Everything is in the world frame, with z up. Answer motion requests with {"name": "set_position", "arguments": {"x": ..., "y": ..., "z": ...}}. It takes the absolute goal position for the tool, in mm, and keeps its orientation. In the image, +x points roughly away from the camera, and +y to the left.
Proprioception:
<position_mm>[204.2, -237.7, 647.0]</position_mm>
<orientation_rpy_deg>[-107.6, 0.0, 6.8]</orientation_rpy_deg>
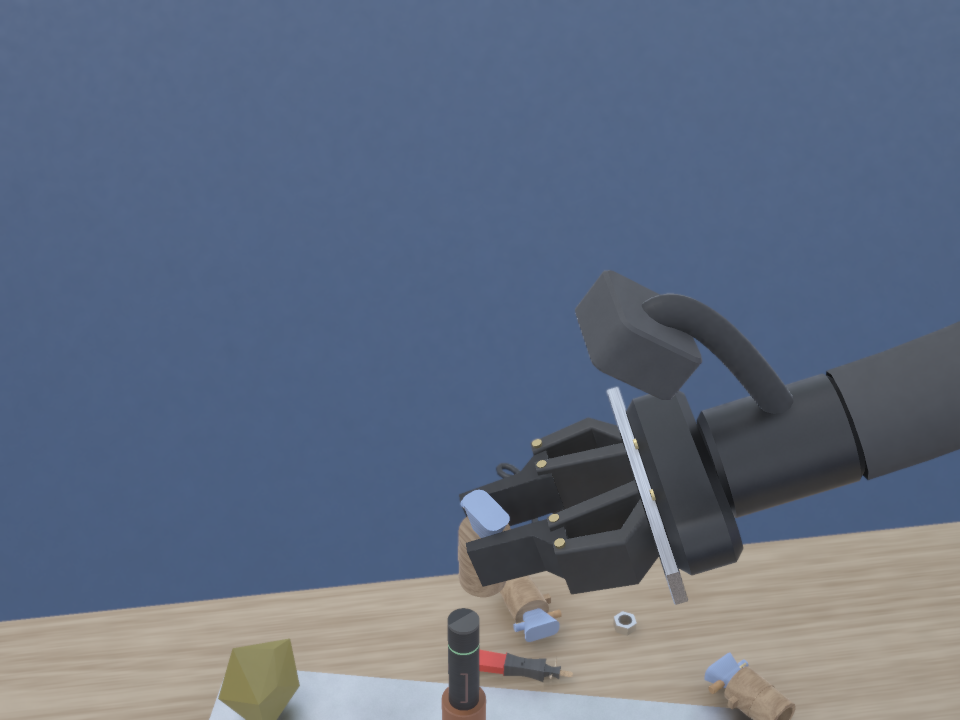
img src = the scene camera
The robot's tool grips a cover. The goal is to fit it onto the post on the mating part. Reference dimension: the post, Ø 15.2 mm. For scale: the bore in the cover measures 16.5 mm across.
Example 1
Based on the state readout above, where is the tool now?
[204.2, -237.7, 647.0]
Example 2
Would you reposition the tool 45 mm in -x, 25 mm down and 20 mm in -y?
{"name": "set_position", "arguments": {"x": 159.2, "y": -257.7, "z": 622.0}}
